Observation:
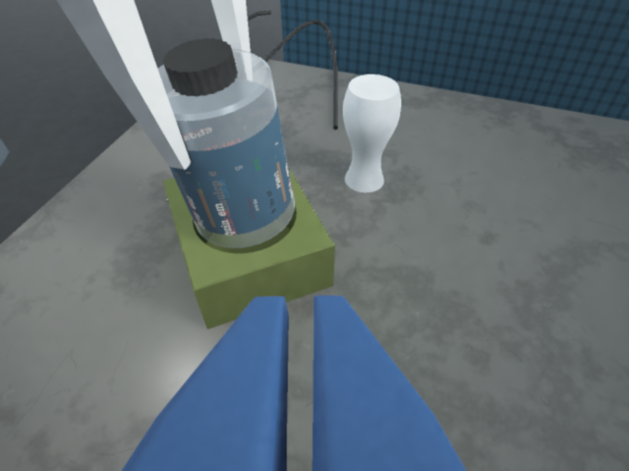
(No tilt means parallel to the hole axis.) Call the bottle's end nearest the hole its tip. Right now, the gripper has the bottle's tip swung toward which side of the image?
Right

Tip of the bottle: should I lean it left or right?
Left.
